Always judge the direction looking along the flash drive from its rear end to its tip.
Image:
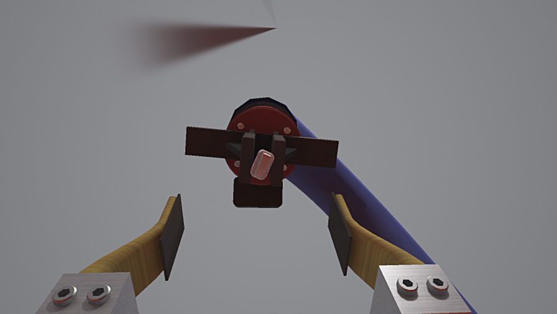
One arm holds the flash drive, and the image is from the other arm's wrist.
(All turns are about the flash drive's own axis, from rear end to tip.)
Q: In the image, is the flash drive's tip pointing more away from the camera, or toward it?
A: toward
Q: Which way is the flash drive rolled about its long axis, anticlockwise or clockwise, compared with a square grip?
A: anticlockwise
